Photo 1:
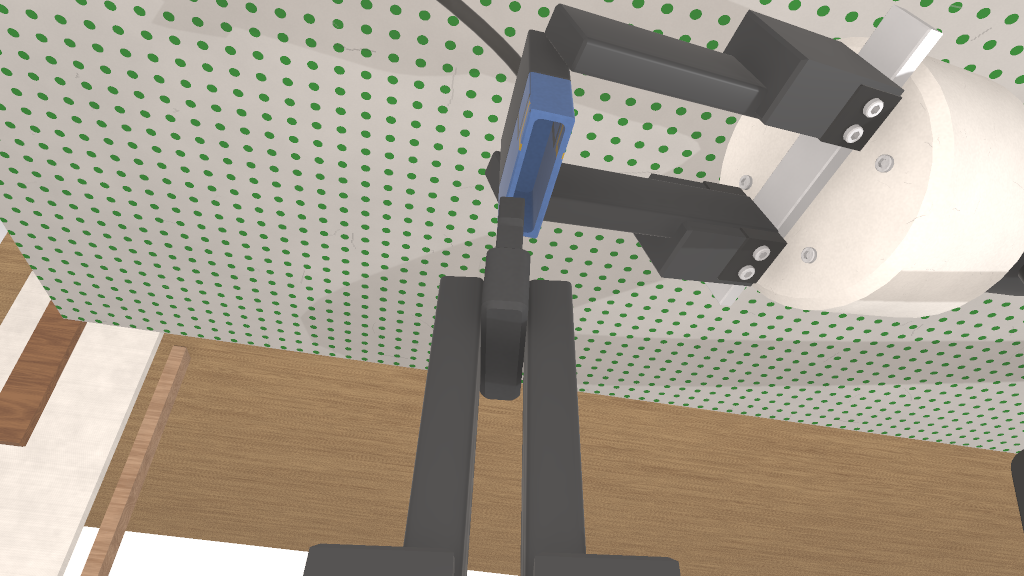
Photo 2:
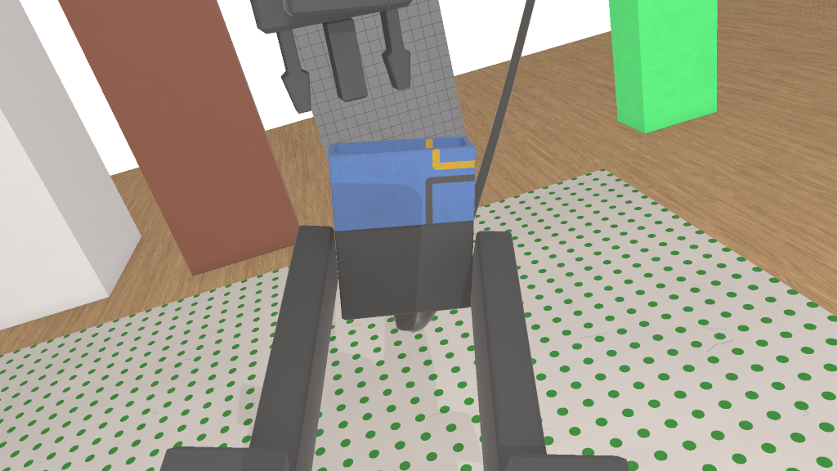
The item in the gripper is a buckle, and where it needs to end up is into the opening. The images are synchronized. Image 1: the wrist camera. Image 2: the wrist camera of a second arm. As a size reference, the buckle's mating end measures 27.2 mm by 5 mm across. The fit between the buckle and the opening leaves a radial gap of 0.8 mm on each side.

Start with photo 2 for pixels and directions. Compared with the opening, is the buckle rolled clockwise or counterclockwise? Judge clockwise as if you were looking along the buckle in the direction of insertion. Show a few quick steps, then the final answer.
Across its leading end, its midline runs from [296, 111] to [407, 85]
Matched to the opening, that would run from [296, 109] to [409, 87]
So it's rolled about 10° counterclockwise
=> counterclockwise
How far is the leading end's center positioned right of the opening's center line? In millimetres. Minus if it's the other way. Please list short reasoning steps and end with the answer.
Leading end at [353, 98], opening at [400, 145]
Gap along the axis ≈ 10.0 mm
Pushed straight in, it lands at [356, 144]
Its miss has a component of 44.7 px left
Scale that way ≈ 4.57 px/mm
Offset = 44.7 / 4.57 = 9.8 mm
=> -9.8
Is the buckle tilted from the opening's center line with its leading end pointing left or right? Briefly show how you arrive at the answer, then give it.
Leading end at [353, 98]
10 mm back along its center line: [343, 50]
If it were straight, that would be at [350, 49]
The difference has a component of 6.8 px left
At about 4.9 px/mm, that's 6.8 / 4.9 = 1.4 mm
Its tail end leans asin(1.4 / 10) = 8° that way, so its leading end points right
=> right
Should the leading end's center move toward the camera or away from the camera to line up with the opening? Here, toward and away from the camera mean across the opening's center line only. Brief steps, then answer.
Photo 2: leading end at [353, 98], opening at [400, 145]
Photo 1: leading end at [510, 239], opening at [533, 179]
Let g be the gap along the axis, d the offset away from photo 2's camera, and s the offset to the right in photo 2
s ≈ -9.8 mm
In photo 2 it looks 10.1 mm out along the axis: 0.96 g + 0.29 d + 0.01 s = 10.1
In photo 1 it looks -5.3 mm across the axis (right is positive): -0.94 d + 0.34 s = -5.3
Solving: g = 10.0 mm, d = 2.1 mm
=> toward
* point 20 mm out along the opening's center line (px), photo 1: [534, 236]
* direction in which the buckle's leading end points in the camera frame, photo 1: [0.05, -0.76, 0.65]
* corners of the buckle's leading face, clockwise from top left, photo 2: [295, 109], [403, 84], [410, 87], [298, 113]
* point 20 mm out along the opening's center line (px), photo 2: [398, 50]
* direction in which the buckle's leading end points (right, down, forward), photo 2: [0.15, 0.88, 0.45]
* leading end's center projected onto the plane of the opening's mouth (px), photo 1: [510, 212]
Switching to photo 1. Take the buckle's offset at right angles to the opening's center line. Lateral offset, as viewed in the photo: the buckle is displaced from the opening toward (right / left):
Left
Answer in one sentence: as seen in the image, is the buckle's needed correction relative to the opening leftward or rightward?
Its needed correction is rightward.
